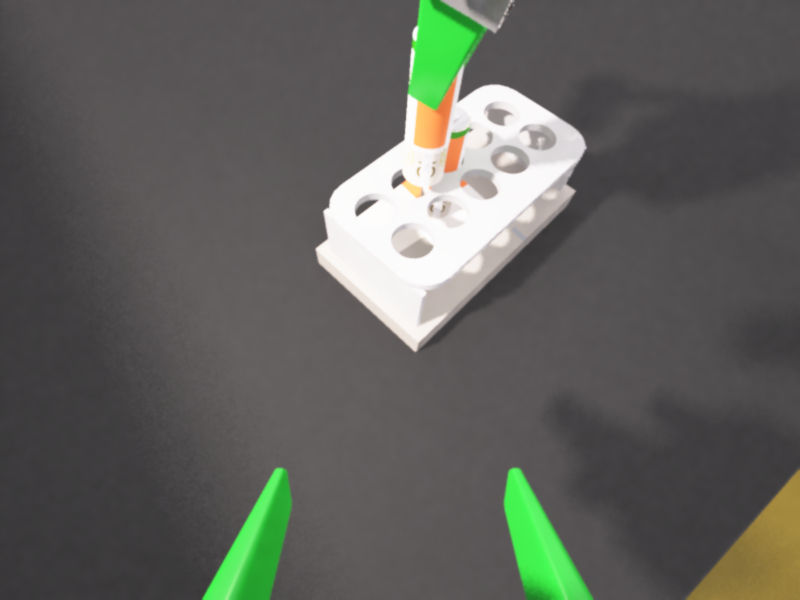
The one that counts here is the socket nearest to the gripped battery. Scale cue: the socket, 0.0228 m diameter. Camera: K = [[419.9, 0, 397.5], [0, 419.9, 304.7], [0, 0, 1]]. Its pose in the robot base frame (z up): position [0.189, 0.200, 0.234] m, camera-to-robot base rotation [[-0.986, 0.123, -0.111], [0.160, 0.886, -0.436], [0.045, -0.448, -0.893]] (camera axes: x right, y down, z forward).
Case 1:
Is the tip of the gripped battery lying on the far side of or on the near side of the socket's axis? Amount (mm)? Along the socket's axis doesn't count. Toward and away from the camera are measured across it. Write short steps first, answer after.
Leading end at (423, 171), socket at (411, 182)
Gap along the axis ≈ 10.7 mm
Pushed straight in, it lands at (421, 186)
Its miss has a component of 2.4 px to the near side
Scale that way ≈ 1.39 px/mm
Offset = 2.4 / 1.39 = 1.7 mm
=> Near side, 1.7 mm

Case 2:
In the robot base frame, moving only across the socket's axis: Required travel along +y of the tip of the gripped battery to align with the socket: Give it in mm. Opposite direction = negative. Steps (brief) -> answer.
Move right ≈ -5.6 mm, along [-0.96, 0.27, 0.00]
Move to the far side ≈ 1.7 mm, along [-0.27, -0.96, 0.00]
y: -5.6 × 0.27 + 1.7 × -0.96 = -3.1 mm
=> -3.1

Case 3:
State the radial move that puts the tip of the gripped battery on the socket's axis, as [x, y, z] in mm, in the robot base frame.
[5.0, -3.2, 0.0]

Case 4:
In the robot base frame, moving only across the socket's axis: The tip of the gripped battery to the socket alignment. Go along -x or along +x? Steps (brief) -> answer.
Move right ≈ -5.6 mm, along [-0.96, 0.27, 0.00]
Move to the far side ≈ 1.7 mm, along [-0.27, -0.96, 0.00]
x: -5.6 × -0.96 + 1.7 × -0.27 = 4.9 mm
=> +x

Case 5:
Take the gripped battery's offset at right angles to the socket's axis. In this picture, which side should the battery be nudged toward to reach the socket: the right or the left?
It should be nudged toward the left.

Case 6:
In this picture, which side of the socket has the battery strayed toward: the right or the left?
It has strayed toward the right.

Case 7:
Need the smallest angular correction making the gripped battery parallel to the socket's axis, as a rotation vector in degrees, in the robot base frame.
[0, 0, 0]

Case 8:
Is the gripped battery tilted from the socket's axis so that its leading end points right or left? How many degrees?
0 degrees

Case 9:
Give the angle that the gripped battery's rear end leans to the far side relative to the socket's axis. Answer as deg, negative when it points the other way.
0

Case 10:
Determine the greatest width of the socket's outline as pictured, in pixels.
42 px

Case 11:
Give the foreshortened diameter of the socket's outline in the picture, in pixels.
31 px

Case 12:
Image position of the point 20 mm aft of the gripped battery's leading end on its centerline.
(427, 141)

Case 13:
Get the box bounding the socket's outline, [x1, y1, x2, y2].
[390, 167, 431, 198]

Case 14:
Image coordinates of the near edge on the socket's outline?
(409, 198)

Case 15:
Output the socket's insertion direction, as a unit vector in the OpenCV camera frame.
[-0.04, 0.45, 0.89]

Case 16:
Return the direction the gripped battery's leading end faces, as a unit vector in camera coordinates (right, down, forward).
[-0.04, 0.45, 0.89]

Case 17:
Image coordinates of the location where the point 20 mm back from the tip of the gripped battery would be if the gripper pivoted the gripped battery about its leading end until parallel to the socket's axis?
(427, 141)
